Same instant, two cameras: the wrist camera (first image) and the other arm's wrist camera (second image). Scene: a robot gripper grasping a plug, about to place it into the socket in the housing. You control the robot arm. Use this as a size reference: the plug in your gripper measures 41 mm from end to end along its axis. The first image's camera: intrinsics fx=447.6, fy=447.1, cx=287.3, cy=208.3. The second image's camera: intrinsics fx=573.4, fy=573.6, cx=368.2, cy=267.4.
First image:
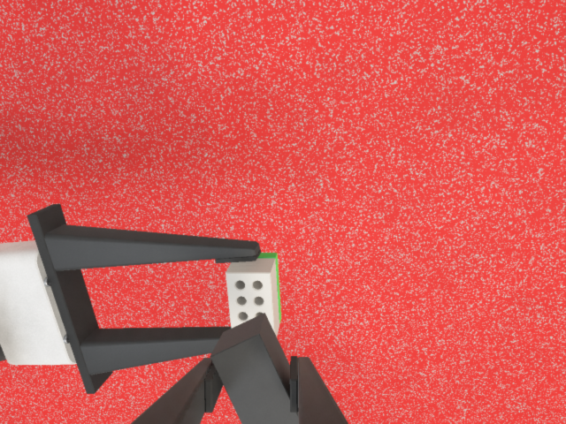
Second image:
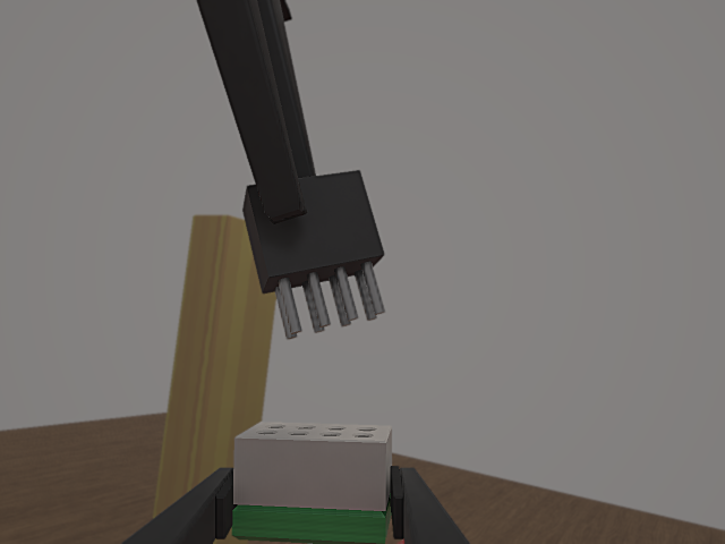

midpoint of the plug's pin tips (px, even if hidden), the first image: [266, 349]
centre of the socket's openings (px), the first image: [250, 309]
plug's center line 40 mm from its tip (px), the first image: [257, 391]
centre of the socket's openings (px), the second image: [317, 430]
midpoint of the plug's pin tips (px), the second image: [336, 325]
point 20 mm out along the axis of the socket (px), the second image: [319, 351]
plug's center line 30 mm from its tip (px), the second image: [309, 225]
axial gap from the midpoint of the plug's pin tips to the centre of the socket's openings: 0.0265 m
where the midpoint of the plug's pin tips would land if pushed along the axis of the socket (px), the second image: [334, 423]
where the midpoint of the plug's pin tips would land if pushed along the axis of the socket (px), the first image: [275, 314]

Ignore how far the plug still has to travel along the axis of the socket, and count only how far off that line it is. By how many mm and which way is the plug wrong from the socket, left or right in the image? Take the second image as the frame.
4.4 mm right

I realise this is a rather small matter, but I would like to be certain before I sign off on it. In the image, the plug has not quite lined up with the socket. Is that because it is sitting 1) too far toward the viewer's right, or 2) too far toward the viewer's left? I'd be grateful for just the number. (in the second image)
1

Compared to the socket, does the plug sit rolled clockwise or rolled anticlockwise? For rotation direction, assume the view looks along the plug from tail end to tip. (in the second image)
anticlockwise

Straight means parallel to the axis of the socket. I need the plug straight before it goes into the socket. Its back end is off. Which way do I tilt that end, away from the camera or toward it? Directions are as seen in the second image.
Toward the camera.

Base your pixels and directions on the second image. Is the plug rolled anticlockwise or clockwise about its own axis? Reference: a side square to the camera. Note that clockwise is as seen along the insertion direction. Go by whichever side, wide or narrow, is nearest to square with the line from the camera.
anticlockwise

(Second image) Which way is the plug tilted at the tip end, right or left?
Right

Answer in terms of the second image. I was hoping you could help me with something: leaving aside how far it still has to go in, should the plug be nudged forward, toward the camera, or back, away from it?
forward

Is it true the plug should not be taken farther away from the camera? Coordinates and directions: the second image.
Yes

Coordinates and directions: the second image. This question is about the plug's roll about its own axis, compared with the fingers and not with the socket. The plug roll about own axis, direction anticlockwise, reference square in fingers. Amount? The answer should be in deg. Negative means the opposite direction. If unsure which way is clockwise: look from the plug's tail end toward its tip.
25

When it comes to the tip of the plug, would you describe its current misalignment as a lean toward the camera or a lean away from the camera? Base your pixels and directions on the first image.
Away

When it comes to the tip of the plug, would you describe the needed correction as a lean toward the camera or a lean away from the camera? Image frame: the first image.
Toward
